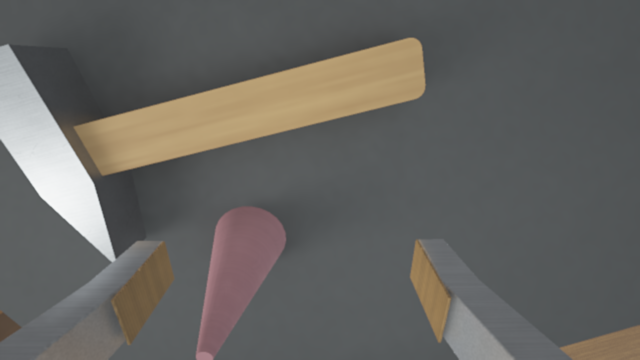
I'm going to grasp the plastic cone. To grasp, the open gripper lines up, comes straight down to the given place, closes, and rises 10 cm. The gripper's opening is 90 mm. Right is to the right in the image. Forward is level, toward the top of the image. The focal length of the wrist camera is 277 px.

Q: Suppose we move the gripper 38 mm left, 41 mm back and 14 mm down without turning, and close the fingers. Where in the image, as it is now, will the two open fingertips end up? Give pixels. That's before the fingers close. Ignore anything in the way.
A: (122, 313) and (313, 311)

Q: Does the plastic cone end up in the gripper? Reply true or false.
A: true

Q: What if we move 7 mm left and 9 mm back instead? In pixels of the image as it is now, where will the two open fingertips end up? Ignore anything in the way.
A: (157, 279) and (392, 277)

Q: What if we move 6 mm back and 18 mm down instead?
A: (193, 244) and (398, 242)
